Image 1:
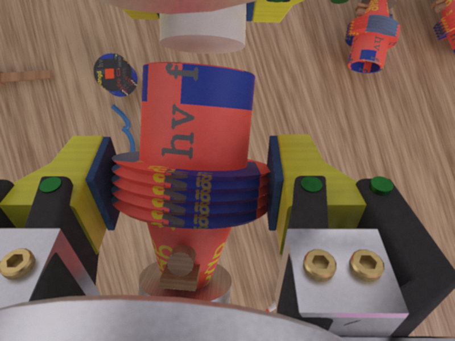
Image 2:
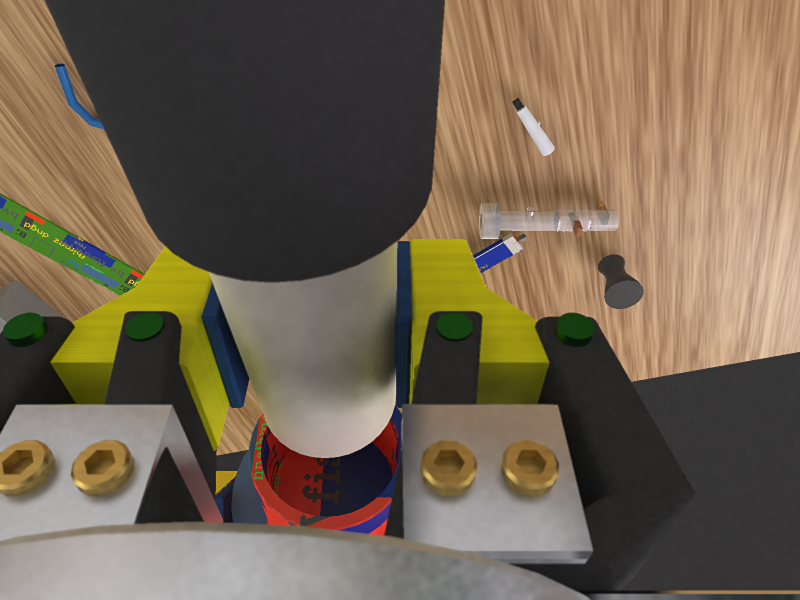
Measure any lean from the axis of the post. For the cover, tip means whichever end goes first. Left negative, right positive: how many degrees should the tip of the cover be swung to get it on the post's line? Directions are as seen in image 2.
-3°
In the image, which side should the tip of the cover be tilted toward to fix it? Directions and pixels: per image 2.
Left
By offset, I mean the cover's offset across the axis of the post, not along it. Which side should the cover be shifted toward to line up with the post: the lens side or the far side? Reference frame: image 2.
the far side
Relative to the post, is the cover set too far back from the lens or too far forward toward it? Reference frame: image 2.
Too far forward toward the lens, 6.3 mm.
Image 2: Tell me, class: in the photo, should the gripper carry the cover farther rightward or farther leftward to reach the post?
It should carry it farther rightward.
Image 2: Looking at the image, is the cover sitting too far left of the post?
Yes
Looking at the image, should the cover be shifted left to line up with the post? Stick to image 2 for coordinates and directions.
No
